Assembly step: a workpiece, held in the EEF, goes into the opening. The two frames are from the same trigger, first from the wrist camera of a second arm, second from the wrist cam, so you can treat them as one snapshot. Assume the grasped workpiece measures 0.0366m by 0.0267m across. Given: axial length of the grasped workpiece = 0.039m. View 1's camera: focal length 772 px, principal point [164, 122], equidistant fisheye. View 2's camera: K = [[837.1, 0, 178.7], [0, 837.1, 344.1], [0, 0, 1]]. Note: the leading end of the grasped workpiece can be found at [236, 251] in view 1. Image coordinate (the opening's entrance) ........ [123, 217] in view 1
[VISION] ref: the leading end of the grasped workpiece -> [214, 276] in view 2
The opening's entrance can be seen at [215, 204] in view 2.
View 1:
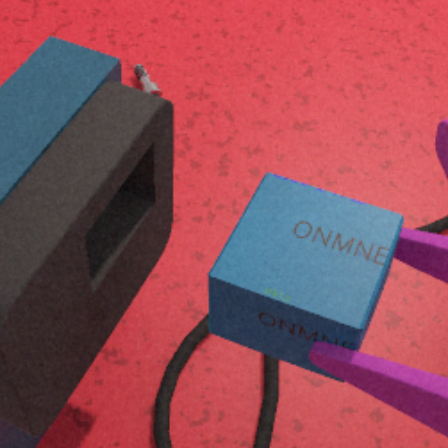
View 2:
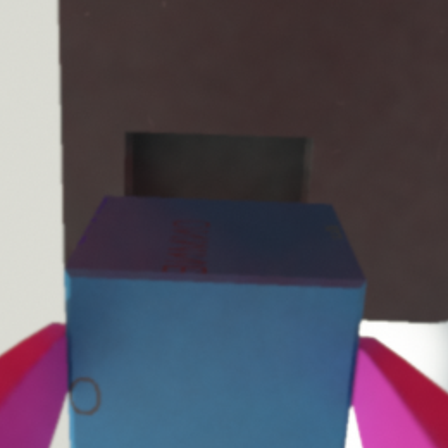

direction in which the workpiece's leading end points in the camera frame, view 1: [-0.89, -0.28, 0.36]
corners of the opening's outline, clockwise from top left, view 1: [154, 140], [155, 202], [92, 294], [84, 235]
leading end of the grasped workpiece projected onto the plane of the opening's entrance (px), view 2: [216, 232]
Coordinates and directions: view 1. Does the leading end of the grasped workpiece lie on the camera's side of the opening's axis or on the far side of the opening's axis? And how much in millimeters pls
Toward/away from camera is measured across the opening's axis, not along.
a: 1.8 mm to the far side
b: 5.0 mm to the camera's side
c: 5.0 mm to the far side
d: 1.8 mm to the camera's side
b
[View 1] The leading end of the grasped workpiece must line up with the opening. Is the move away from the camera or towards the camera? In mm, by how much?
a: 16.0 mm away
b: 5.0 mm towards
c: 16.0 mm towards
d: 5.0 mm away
d
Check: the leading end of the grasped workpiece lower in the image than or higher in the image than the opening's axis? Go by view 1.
higher
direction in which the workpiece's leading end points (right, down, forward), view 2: [0.05, -0.40, 0.91]
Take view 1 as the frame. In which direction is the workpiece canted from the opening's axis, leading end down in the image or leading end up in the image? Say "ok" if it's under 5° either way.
ok
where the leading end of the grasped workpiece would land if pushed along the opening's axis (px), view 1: [122, 205]
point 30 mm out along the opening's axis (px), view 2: [214, 236]
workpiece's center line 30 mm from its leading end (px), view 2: [210, 348]
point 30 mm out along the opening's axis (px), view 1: [220, 257]
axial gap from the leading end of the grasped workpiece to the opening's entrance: 34.4 mm
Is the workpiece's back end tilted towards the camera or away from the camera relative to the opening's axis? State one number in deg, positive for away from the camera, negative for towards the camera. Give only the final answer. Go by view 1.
-3
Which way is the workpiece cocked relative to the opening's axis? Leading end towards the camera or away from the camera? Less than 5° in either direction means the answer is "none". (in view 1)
none
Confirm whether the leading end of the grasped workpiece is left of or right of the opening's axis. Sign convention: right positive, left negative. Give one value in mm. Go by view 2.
+0.1
